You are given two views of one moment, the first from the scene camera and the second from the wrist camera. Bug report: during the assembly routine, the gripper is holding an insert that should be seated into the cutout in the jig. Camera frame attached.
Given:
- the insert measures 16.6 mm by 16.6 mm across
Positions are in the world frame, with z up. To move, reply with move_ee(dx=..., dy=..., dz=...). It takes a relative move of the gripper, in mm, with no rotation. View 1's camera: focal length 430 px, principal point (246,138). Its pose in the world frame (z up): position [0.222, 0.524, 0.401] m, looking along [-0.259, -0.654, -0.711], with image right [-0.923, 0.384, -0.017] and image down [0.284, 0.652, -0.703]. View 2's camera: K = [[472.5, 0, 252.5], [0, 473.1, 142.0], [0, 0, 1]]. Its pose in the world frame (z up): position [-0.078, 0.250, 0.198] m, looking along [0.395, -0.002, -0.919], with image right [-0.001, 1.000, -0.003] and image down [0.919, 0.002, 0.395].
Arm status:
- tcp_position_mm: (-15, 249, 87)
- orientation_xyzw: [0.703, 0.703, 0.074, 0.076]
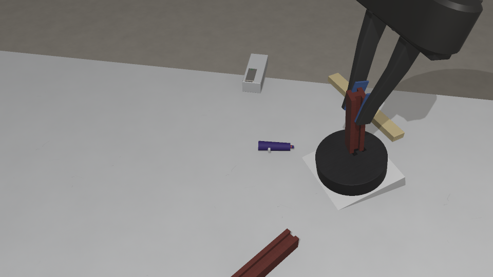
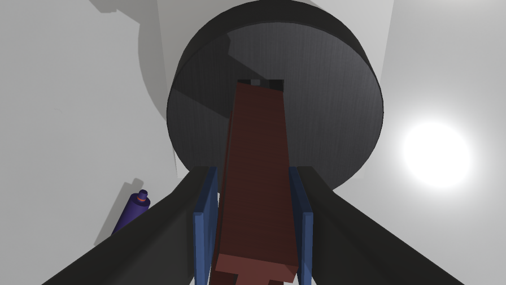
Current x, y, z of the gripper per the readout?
(-15, 249, 87)
